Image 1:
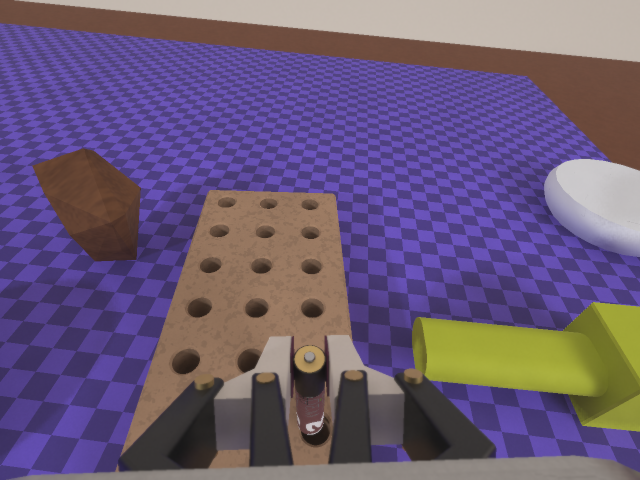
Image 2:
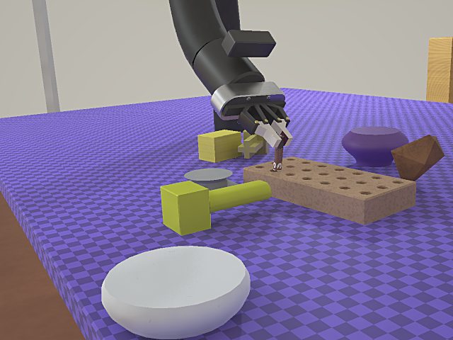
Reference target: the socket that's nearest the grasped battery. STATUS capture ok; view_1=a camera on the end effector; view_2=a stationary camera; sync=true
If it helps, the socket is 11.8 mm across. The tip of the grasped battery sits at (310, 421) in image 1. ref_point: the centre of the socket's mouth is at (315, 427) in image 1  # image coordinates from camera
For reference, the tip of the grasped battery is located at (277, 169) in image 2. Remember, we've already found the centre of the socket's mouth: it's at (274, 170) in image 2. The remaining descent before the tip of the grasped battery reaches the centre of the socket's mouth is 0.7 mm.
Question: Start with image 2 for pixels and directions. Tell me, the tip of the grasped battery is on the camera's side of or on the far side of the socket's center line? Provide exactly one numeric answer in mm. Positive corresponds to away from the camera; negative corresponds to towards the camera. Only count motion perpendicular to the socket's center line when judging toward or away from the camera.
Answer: 0

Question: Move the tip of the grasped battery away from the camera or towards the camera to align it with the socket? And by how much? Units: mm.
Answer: 0 mm

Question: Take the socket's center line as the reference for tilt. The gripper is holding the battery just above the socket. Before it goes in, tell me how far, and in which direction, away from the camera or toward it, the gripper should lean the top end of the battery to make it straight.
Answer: 2 degrees, away from the camera

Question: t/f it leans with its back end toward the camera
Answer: true
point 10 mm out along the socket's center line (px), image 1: (317, 418)
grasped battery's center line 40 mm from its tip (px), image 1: (309, 365)
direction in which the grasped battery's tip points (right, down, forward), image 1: [-0.01, 0.78, 0.62]
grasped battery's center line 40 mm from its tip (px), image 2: (279, 139)
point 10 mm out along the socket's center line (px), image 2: (274, 162)
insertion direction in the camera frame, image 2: [0.05, 0.97, 0.26]
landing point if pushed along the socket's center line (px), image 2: (277, 170)
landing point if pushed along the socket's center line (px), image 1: (310, 421)
